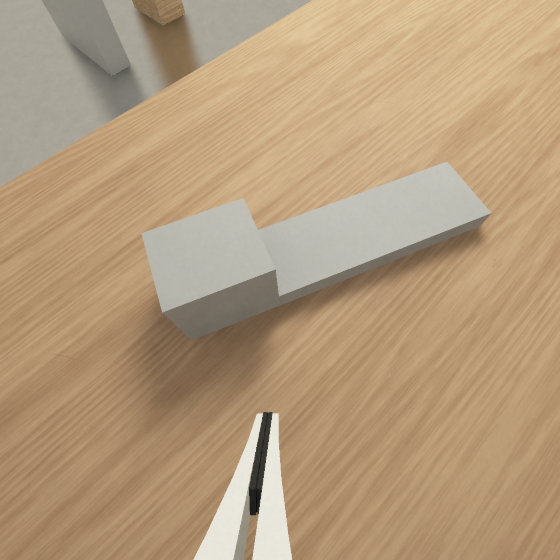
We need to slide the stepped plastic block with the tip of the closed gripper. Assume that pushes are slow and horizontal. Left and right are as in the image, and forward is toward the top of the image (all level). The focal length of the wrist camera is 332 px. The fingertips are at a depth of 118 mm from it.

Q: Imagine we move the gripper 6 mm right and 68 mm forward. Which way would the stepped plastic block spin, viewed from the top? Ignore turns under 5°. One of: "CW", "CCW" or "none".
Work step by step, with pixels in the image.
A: The push goes from (268, 421) to (284, 254).
In the image, it goes mostly up.
The center of mass is at (287, 252). Projected to the push's height, it's at (286, 232).
The push's line passes through the center of mass.
Pushing up, through the center of mass, slides it with almost no turn.
Answer: none
